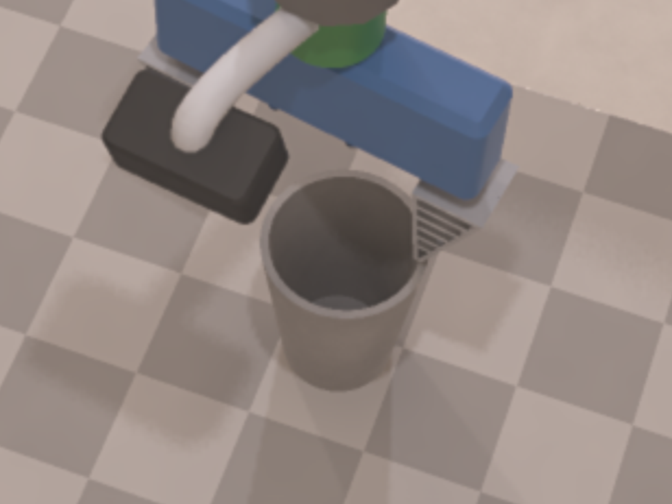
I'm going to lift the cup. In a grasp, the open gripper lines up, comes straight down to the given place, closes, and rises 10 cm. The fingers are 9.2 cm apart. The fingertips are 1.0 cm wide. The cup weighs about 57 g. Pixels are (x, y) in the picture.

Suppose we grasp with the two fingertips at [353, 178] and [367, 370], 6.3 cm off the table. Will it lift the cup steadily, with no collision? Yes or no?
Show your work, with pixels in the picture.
Way in: clear.
The fingers overlap it by 2.8 cm from their tips.
Width at the pads: 6.8 cm
Once gripped, the pads press on it head-on.
Weight: about 57 g
Center of mass: [340, 296], 0.8 cm horizontally from the middle of where it's gripped
The pads can hold that.
Answer: Yes
